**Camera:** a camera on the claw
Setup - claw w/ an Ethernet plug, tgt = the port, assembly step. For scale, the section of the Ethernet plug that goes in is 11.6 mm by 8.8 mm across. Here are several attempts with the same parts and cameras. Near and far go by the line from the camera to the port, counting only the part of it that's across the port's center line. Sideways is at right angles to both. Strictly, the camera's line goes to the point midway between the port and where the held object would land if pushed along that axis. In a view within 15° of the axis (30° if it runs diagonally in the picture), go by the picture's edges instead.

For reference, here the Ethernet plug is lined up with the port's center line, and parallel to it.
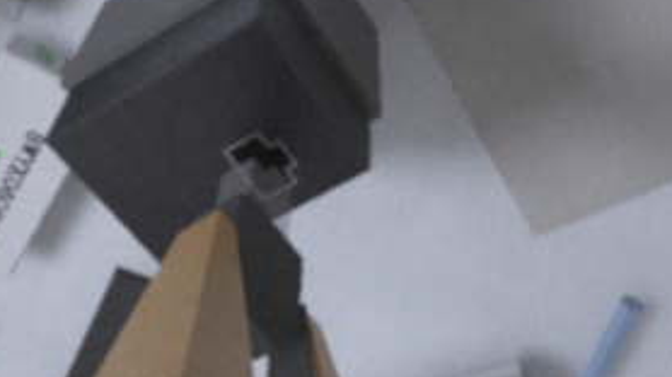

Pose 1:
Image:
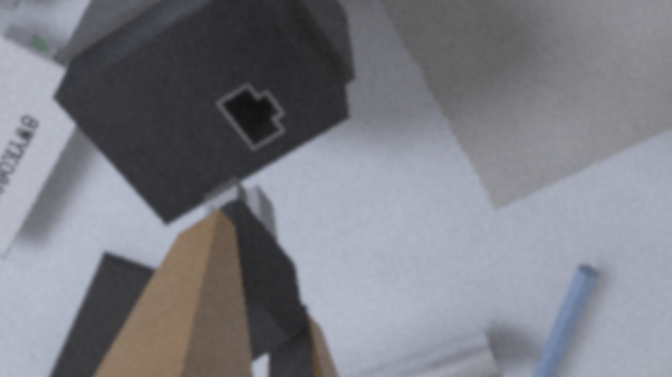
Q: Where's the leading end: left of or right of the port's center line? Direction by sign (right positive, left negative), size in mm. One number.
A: -0.6
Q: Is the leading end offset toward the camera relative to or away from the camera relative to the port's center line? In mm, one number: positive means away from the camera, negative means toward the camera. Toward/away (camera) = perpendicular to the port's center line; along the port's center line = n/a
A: 3.8
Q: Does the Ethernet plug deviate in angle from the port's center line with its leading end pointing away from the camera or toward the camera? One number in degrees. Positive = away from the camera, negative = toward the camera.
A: 5
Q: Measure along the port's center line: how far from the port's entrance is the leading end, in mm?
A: 29.7 mm

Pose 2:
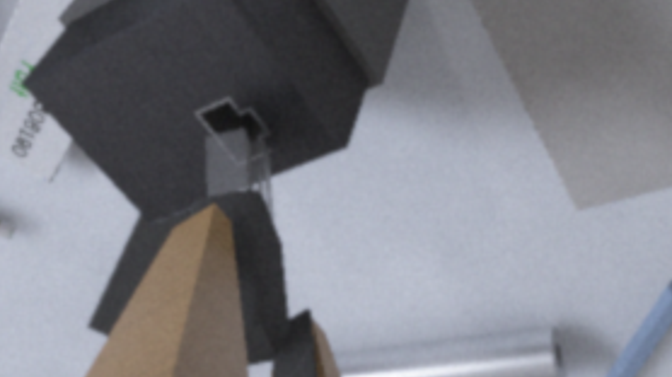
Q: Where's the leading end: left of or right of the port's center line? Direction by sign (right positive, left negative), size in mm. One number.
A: 1.7
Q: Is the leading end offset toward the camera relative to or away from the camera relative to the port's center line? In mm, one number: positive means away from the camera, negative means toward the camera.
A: 0.1
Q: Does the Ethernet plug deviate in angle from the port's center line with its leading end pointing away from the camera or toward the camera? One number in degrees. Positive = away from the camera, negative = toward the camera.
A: -2
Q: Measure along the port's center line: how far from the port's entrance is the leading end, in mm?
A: 4.8 mm

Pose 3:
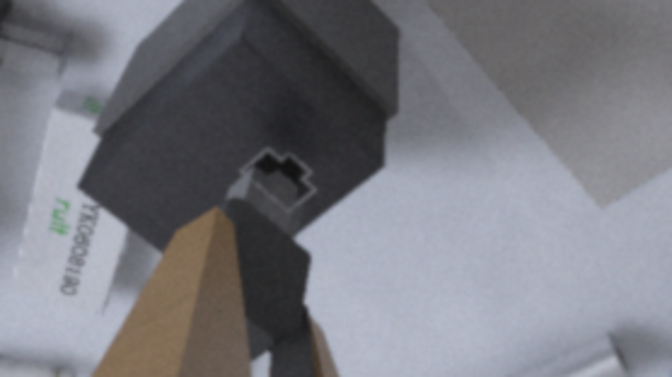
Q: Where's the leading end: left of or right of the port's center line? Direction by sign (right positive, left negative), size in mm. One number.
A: -1.5
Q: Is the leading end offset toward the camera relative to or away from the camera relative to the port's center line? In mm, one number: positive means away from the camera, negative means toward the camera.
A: -3.1
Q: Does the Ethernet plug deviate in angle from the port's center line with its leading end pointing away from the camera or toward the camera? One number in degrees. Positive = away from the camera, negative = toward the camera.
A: 3
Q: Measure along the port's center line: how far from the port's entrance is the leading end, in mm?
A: 10.2 mm
